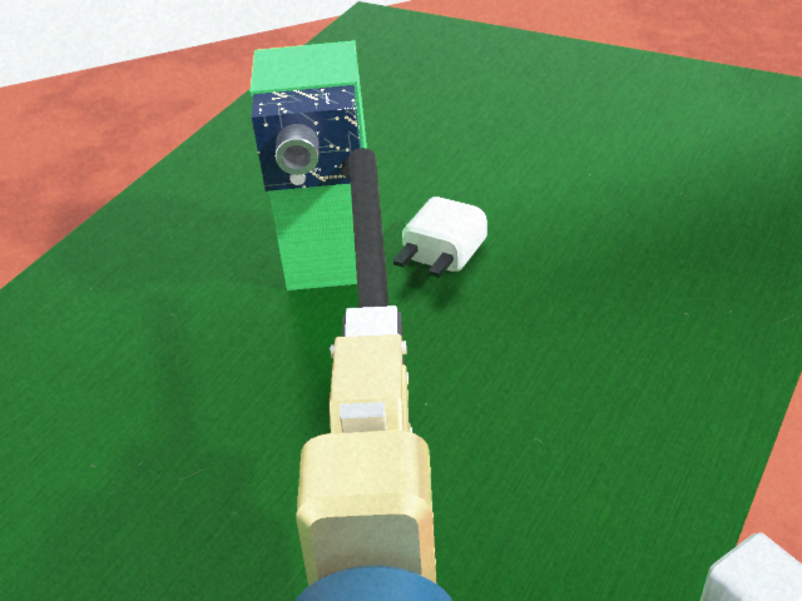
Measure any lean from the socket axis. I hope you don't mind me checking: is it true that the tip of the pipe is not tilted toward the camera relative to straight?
No
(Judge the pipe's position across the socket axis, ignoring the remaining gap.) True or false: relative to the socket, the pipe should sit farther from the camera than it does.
True
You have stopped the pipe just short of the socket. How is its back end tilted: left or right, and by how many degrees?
Right, 2°
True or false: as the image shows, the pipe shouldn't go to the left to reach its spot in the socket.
False
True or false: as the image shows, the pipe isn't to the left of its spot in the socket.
True
